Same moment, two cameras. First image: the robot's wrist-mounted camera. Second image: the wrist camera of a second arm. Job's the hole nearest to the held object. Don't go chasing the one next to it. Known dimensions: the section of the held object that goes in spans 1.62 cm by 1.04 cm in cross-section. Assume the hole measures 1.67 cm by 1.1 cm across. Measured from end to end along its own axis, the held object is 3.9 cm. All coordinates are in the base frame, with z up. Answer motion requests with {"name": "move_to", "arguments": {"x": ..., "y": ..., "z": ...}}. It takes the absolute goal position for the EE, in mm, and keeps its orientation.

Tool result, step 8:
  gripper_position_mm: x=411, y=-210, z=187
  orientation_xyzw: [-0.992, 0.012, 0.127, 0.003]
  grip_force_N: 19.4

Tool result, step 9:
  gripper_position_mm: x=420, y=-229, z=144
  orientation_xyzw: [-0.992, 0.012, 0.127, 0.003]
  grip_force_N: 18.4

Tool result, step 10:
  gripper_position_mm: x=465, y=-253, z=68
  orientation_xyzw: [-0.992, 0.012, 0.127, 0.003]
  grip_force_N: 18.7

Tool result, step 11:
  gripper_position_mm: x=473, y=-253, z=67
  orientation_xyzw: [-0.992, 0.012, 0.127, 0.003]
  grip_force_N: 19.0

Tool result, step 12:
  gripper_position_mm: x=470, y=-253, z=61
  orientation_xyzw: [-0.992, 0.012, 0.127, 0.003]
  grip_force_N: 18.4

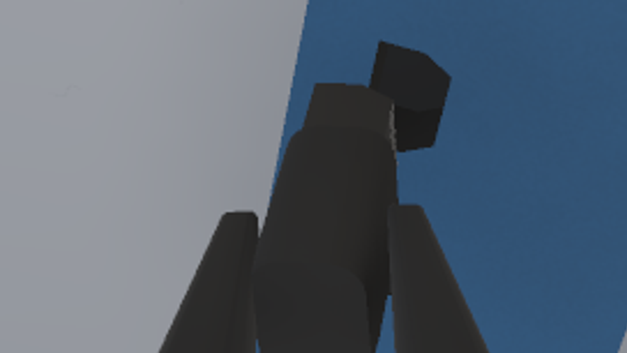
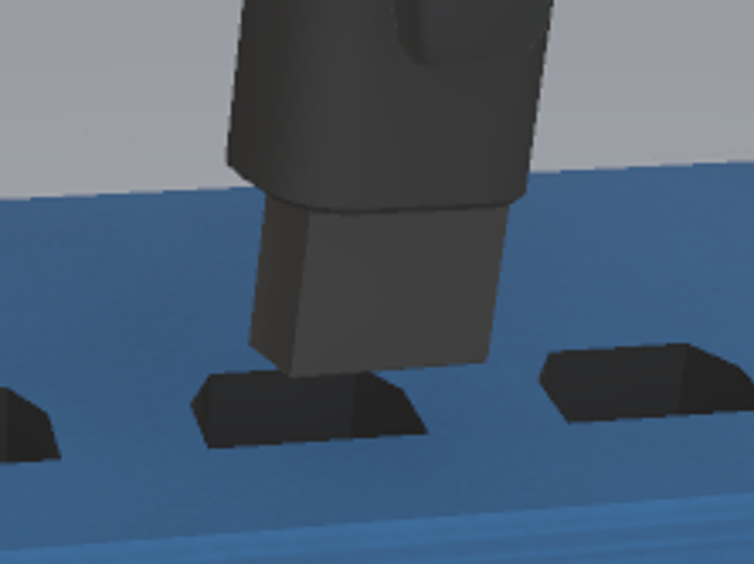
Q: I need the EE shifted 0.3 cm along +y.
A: {"name": "move_to", "arguments": {"x": 470, "y": -250, "z": 61}}
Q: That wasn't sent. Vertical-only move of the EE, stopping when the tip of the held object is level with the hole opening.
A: {"name": "move_to", "arguments": {"x": 470, "y": -253, "z": 54}}
